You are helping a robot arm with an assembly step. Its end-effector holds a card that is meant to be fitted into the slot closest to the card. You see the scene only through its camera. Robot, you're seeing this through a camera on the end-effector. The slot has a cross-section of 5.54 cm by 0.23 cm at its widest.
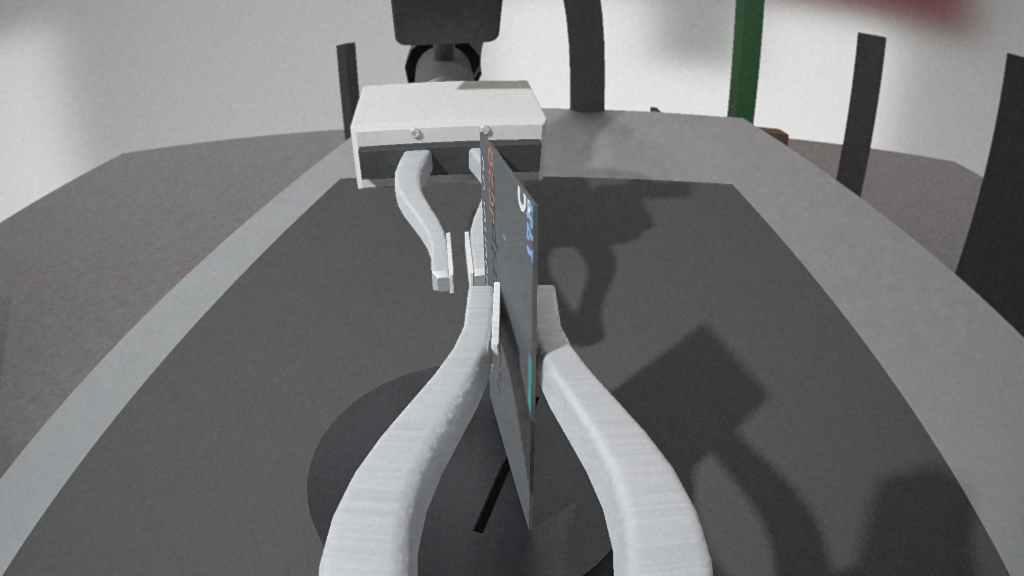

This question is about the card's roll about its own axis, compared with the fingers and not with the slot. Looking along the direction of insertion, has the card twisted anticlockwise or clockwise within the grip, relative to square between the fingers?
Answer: anticlockwise

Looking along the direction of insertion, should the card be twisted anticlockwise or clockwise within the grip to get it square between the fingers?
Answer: clockwise

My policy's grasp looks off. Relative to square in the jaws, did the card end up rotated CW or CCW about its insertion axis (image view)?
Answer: CCW

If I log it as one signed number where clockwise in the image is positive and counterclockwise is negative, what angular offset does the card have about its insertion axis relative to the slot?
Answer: -29°
